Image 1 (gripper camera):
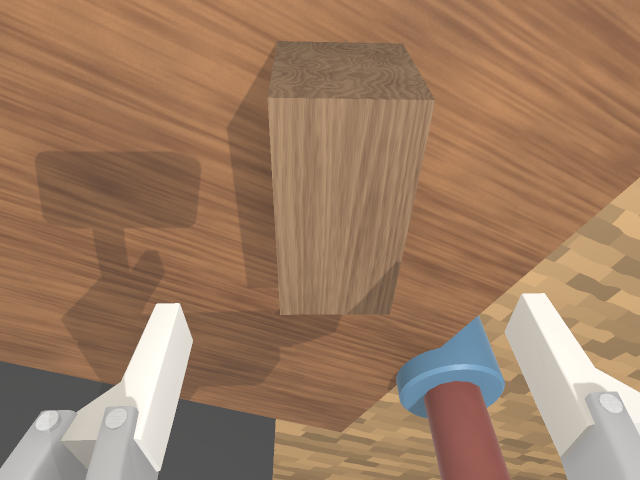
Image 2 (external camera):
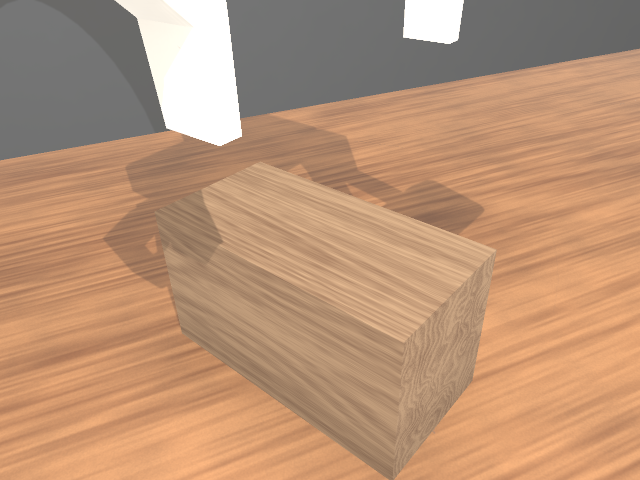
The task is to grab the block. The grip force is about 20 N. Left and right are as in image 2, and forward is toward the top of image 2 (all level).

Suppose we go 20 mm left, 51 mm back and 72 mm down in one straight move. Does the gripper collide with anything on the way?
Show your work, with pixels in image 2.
Path of the gripper's tip: (341, 74) to (279, 379)
Height above the table: 120 mm to 49 mm
After 72 mm, a finger hits the block at (363, 232).
Answer: Yes
